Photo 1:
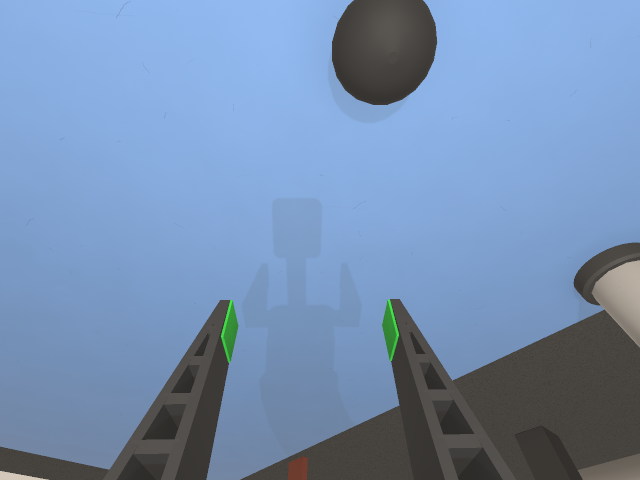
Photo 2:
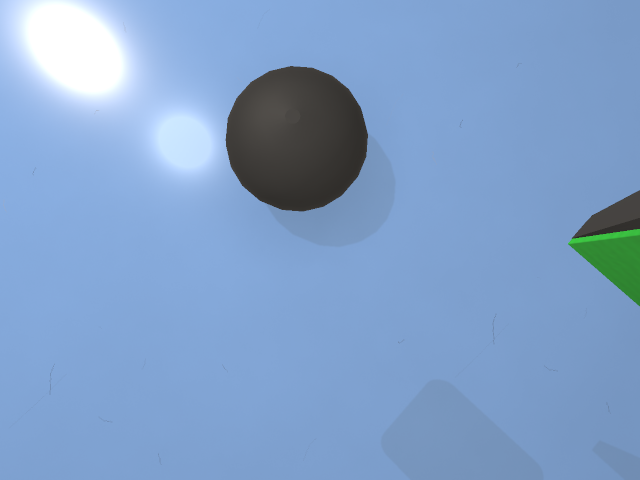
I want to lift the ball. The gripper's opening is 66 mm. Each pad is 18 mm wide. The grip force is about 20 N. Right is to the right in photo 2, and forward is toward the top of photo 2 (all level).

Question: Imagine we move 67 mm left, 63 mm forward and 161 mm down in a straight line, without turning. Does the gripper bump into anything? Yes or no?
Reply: Yes
